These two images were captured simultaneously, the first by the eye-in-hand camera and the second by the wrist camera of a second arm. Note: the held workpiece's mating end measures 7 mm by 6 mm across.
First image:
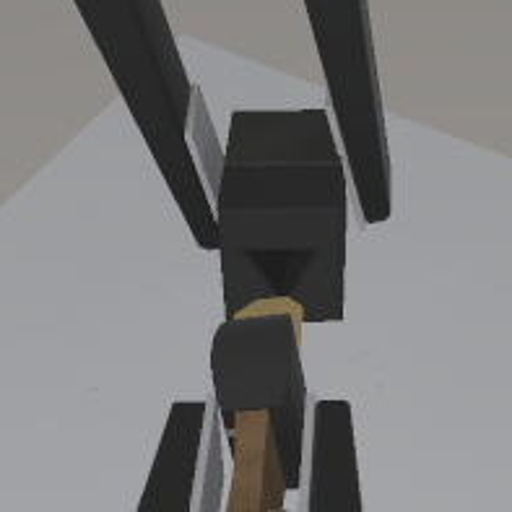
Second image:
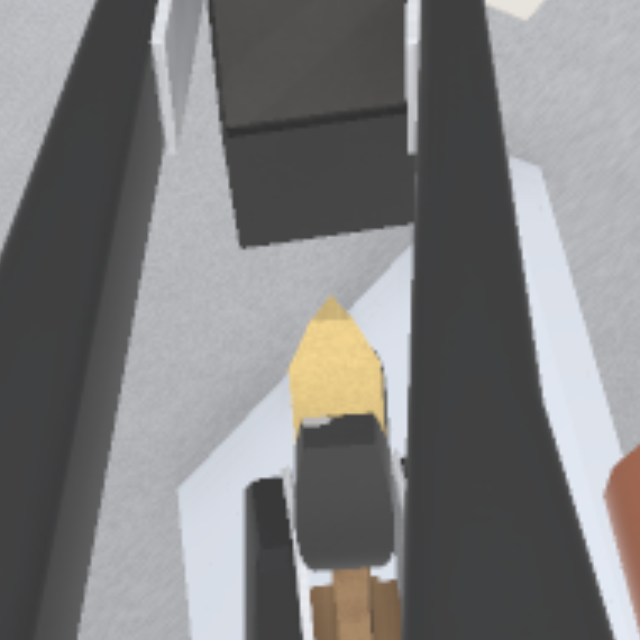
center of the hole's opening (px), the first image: (281, 268)
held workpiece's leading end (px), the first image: (273, 305)
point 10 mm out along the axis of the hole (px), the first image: (275, 320)
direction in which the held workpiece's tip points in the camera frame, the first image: [0.02, -0.66, 0.75]
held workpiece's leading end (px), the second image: (331, 311)
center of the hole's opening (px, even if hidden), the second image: (319, 180)
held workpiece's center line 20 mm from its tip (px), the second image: (346, 499)
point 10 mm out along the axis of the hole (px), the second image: (327, 287)
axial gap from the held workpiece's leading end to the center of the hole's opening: 10.5 mm
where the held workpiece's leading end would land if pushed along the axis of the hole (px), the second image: (322, 198)
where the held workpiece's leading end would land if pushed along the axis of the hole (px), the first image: (279, 251)
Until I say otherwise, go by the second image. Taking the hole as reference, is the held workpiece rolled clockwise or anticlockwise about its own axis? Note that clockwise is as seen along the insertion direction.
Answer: anticlockwise
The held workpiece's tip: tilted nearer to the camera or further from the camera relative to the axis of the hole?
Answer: nearer
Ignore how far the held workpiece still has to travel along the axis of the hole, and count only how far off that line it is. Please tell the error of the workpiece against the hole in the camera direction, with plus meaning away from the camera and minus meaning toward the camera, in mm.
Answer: -2.2 mm
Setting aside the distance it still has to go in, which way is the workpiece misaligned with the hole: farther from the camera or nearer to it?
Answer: Nearer
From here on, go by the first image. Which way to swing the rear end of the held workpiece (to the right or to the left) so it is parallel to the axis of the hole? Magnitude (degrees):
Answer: 0.5° left
